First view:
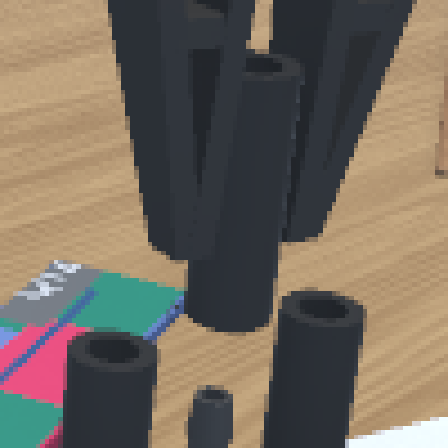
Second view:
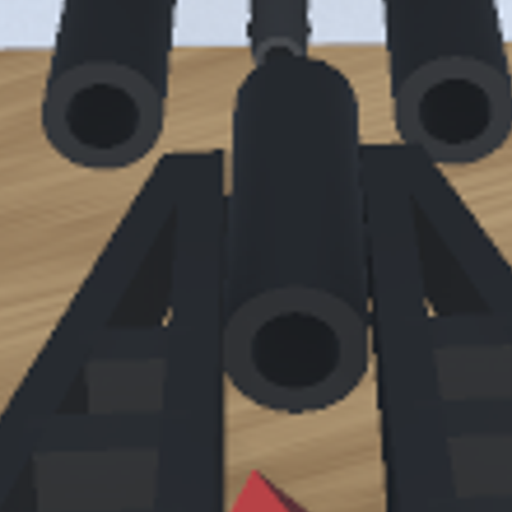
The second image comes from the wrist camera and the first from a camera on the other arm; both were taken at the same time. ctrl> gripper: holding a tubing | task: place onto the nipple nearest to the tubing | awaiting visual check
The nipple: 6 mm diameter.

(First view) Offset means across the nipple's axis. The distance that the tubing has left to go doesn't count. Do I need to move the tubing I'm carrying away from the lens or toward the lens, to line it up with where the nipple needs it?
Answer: I need to move it toward the lens.
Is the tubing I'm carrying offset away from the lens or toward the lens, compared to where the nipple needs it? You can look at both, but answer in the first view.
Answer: It's offset away from the lens.
